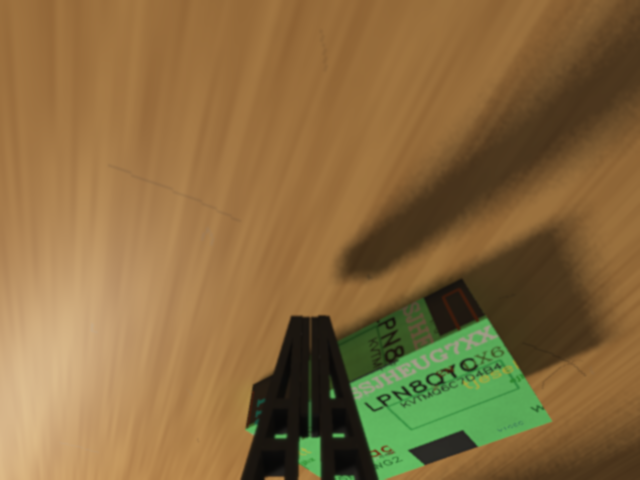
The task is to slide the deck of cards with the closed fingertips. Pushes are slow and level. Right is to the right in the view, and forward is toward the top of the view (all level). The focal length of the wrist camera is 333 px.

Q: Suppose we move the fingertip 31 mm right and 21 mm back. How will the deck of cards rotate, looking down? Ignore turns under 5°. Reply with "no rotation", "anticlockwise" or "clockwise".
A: clockwise

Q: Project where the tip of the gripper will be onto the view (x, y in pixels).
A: [407, 371]

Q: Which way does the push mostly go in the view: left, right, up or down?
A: right

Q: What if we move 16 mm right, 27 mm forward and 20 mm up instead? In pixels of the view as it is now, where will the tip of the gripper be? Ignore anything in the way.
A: [388, 305]
